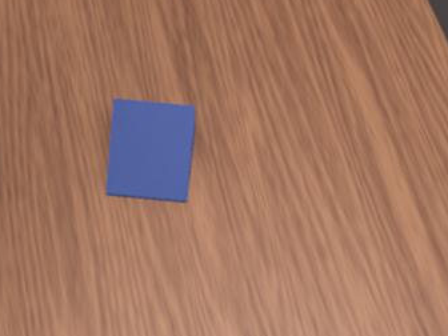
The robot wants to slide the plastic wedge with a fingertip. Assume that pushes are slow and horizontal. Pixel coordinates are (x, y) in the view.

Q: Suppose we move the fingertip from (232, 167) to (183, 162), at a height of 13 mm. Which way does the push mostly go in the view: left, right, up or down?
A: left

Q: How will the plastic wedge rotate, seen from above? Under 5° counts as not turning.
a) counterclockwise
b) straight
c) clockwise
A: c
